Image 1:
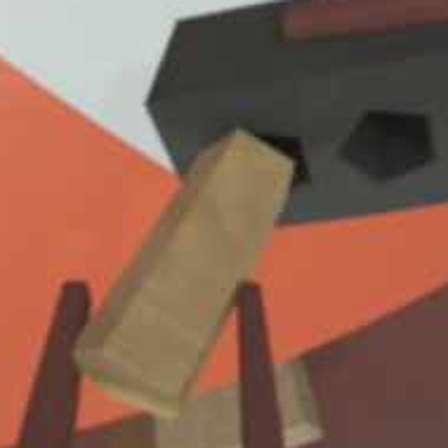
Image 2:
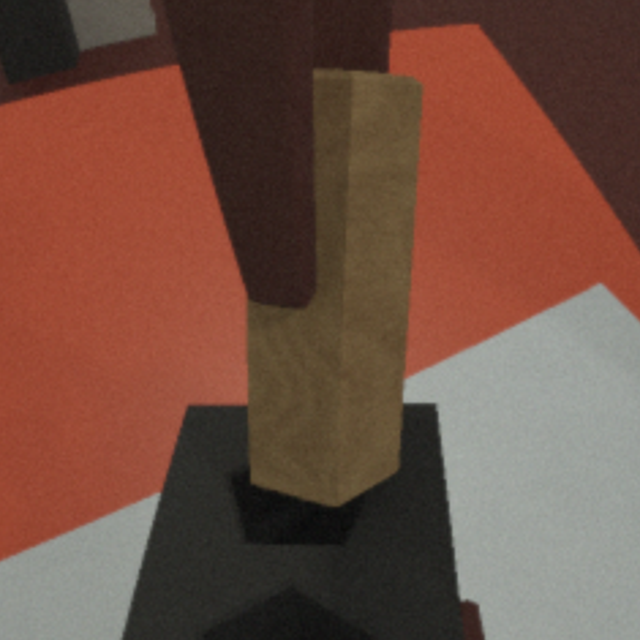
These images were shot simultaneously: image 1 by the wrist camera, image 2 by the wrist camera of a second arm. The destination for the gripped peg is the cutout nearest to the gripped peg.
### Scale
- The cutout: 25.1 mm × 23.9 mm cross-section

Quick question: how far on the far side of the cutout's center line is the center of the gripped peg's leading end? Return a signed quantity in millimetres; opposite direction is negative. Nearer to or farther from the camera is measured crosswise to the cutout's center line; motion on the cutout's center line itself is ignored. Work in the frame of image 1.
-3
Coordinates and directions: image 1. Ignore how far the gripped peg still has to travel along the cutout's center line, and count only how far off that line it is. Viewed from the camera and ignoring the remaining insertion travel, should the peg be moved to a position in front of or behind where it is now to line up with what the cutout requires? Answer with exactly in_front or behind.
behind
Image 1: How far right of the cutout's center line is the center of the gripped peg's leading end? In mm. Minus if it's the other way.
-3
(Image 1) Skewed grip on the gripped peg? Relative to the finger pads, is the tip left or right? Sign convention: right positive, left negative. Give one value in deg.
23.6
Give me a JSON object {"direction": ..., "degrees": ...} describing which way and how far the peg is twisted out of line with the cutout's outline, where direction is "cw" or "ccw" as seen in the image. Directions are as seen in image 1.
{"direction": "cw", "degrees": 22.2}
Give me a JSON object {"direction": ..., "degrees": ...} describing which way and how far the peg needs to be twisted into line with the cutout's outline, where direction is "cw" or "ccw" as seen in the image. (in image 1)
{"direction": "ccw", "degrees": 22.2}
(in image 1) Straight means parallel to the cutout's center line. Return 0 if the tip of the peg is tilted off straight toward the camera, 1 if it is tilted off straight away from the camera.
0
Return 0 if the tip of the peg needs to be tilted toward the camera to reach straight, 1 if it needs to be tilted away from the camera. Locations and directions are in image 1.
1
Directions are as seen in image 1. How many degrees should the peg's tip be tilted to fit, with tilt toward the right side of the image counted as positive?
-15.2°
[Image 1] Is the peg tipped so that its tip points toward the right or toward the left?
Its tip points toward the right.
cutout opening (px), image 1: (263, 167)
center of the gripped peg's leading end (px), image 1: (250, 166)
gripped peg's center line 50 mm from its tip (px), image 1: (158, 330)
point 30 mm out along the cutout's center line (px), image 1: (252, 261)
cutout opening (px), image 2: (298, 492)
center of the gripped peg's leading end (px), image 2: (321, 471)
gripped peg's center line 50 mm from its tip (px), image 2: (329, 168)
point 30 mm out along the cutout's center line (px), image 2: (282, 348)
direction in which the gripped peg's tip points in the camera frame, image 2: [-0.05, 0.95, 0.30]
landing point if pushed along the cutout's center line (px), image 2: (322, 483)
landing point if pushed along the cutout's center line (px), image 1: (251, 157)
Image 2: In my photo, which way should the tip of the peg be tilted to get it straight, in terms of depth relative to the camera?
Away from the camera
